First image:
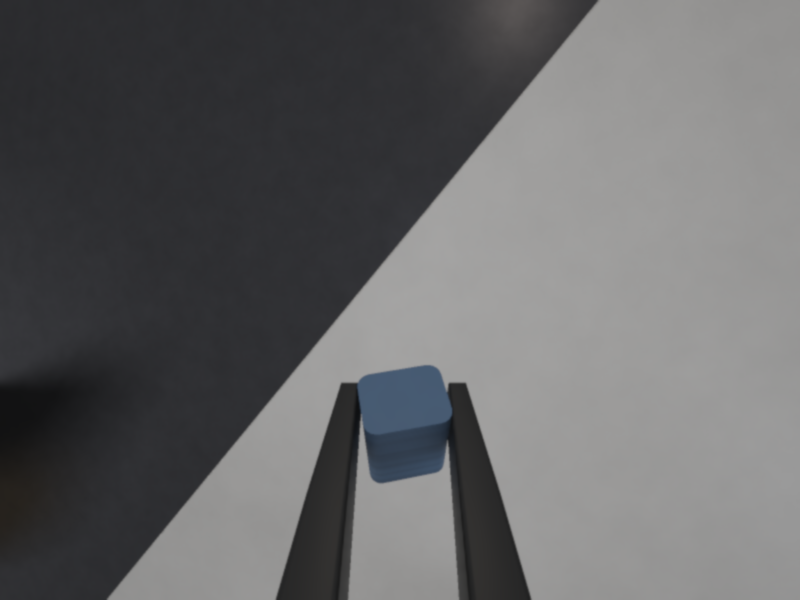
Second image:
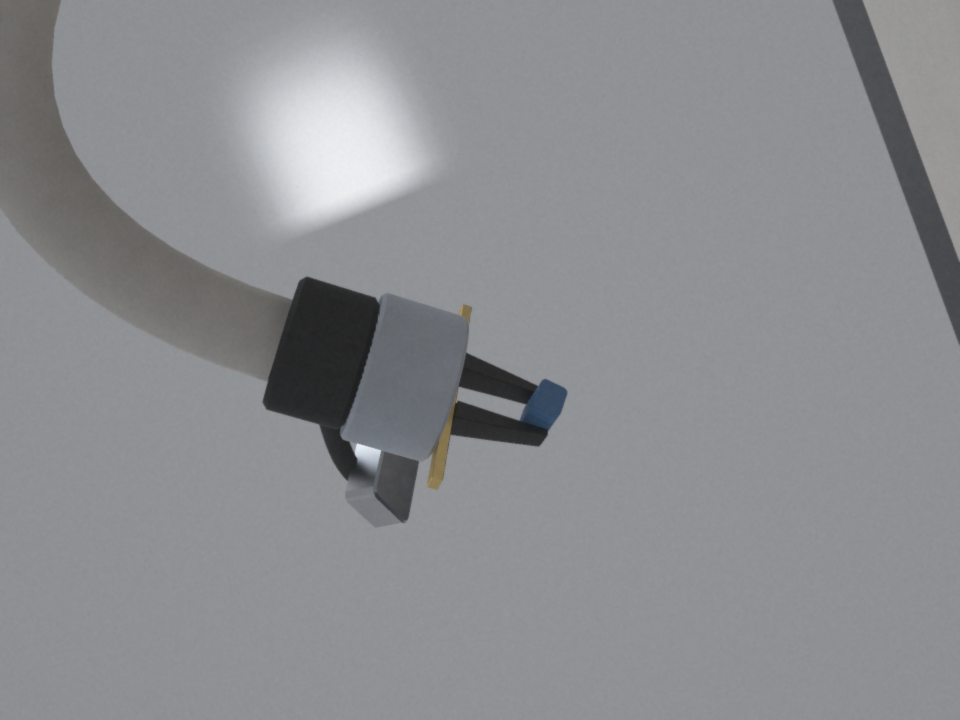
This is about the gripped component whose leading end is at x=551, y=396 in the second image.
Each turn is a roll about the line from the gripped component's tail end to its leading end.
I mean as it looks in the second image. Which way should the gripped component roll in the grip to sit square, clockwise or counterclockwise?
Counterclockwise

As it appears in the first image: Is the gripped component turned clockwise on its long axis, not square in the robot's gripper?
No

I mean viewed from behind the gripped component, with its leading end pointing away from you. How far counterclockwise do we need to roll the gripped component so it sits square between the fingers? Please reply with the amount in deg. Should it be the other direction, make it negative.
-11
